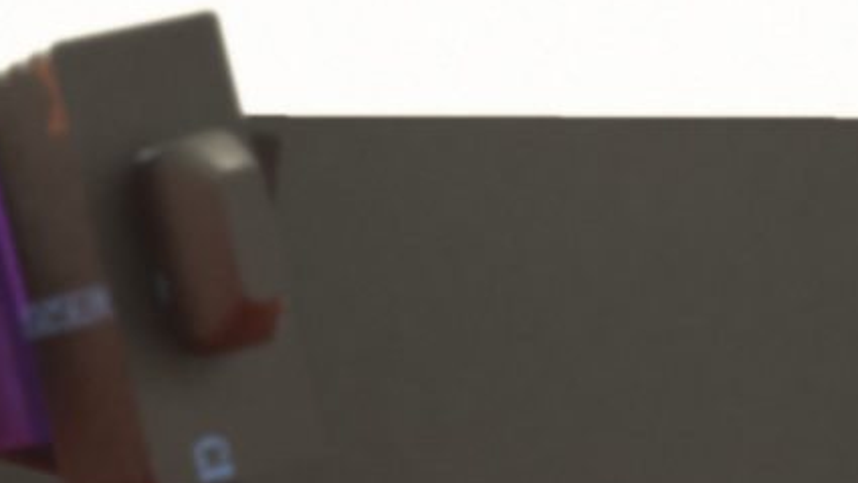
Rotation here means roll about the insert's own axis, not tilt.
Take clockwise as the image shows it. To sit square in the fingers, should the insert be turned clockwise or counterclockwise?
clockwise
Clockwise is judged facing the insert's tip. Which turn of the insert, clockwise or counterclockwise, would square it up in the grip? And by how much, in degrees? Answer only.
clockwise, 18.9°
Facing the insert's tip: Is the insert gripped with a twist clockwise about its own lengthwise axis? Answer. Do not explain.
no
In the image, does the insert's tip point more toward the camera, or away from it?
toward
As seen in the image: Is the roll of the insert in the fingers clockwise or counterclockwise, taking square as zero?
counterclockwise
